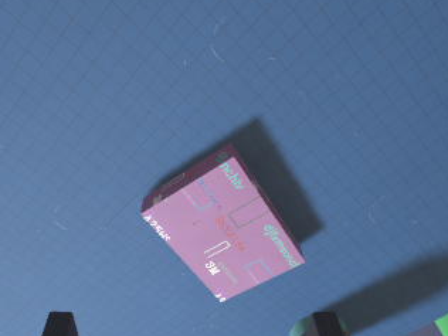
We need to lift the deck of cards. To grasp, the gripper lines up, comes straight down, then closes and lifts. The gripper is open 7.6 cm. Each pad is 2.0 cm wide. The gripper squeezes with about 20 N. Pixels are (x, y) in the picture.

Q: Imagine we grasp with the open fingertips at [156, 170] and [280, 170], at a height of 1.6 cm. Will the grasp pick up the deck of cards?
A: No.
